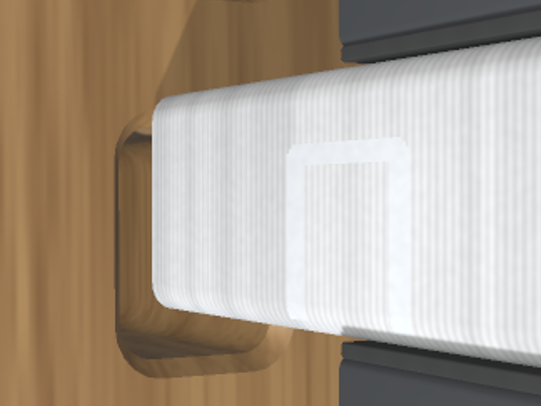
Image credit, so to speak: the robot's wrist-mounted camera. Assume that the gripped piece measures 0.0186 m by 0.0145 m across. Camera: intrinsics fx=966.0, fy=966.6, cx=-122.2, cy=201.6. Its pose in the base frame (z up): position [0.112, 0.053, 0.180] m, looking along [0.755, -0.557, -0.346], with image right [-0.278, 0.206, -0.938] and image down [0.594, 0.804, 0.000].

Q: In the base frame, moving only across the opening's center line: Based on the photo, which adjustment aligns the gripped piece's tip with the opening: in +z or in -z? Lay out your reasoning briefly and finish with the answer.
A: Move down in the image ≈ 3.6 mm, along [0.59, 0.81, 0.02]
Move away from the camera ≈ -0.7 mm, along [0.01, 0.02, -1.00]
z: 3.6 × 0.02 + -0.7 × -1.0 = 0.8 mm
Answer: +z

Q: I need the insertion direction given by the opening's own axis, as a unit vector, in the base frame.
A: [0.81, -0.59, 0.00]

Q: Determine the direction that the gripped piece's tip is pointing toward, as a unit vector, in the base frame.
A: [0.80, -0.59, 0.01]

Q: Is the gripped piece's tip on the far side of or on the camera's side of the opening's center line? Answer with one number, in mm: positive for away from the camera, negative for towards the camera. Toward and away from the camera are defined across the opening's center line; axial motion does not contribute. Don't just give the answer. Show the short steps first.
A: Tip at [216, 202], opening at [207, 242]
Gap along the axis ≈ 0.3 mm
Pushed straight in, it lands at [214, 202]
Its miss has a component of 6.4 px away from the camera
Scale that way ≈ 9.13 px/mm
Offset = 6.4 / 9.13 = 0.7 mm
Answer: +0.7

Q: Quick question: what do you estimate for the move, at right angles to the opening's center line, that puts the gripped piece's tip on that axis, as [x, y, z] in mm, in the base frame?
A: [2.1, 2.9, 0.8]

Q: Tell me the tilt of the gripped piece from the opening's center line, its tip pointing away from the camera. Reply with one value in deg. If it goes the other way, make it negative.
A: -1
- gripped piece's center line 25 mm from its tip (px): [478, 202]
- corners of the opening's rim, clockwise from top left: [128, 123], [280, 128], [282, 353], [129, 364]
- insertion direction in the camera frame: [-0.35, 0.01, 0.94]
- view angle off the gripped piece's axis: 40°
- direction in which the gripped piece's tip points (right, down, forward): [-0.36, 0.00, 0.93]
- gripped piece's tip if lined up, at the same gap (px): [210, 242]
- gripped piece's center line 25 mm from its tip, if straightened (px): [475, 198]
